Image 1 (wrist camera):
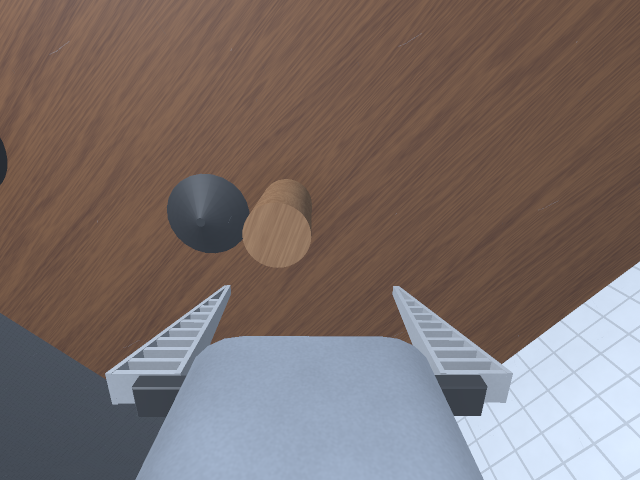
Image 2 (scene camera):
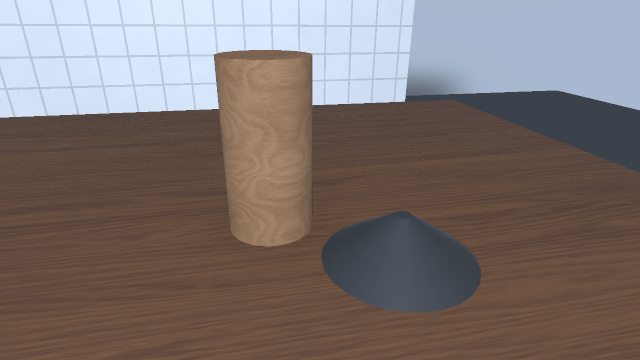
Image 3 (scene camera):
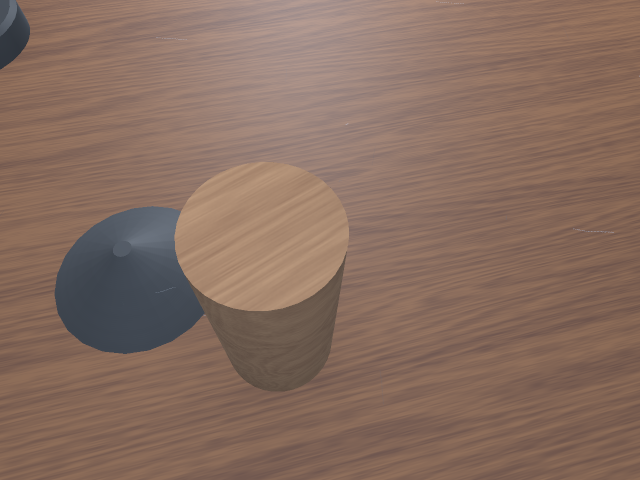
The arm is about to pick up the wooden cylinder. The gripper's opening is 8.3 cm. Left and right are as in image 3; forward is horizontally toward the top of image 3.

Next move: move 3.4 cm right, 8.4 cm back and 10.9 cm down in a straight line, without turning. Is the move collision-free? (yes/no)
yes
